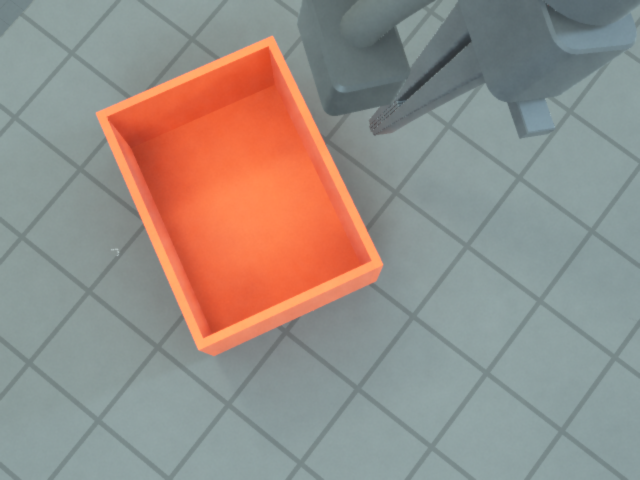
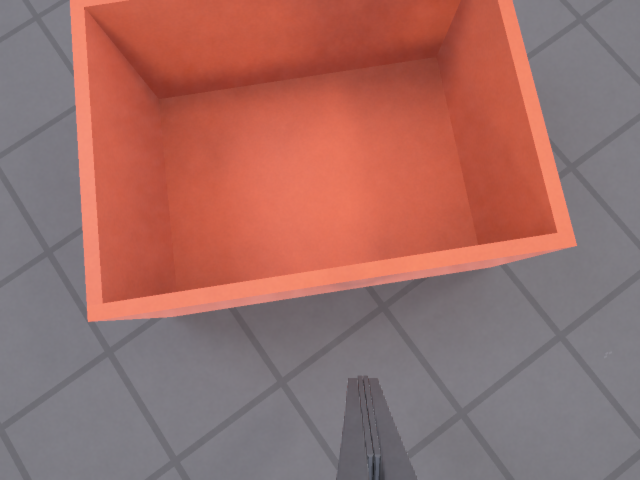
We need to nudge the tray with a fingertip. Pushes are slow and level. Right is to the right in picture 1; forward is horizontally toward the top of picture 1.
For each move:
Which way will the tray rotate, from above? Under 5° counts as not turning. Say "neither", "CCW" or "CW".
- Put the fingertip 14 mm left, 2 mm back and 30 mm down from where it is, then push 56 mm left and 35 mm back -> neither
